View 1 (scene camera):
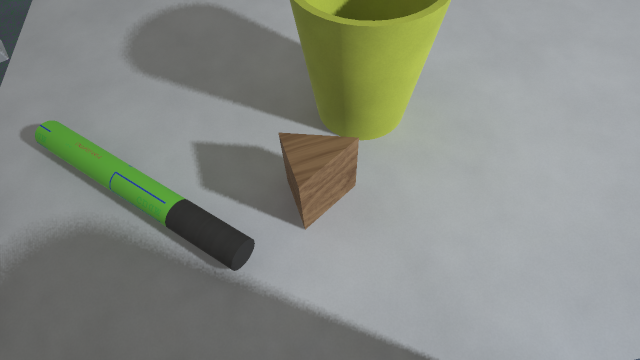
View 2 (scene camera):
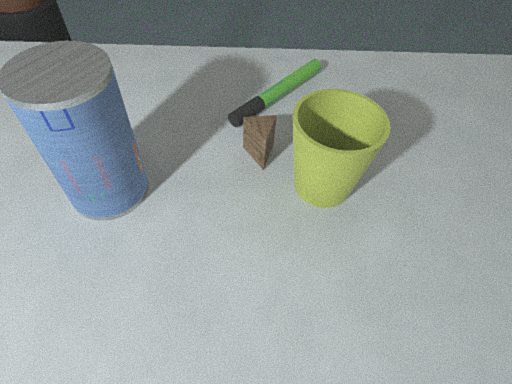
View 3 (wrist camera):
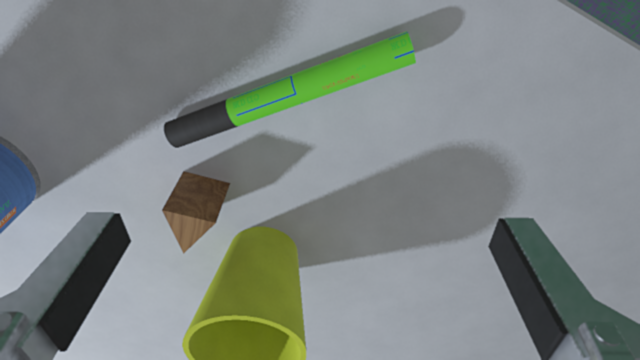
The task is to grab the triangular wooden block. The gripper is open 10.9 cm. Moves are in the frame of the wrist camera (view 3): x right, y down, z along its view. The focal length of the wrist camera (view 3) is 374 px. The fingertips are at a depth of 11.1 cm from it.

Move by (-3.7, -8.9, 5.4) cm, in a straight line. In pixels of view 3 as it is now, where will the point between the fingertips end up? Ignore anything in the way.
(227, 12)

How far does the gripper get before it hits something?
All the way

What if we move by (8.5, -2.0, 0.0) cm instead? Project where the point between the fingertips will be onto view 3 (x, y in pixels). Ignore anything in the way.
(594, 163)

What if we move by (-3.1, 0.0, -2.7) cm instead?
(169, 245)

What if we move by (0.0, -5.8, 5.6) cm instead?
(312, 83)

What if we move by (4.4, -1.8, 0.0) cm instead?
(456, 170)
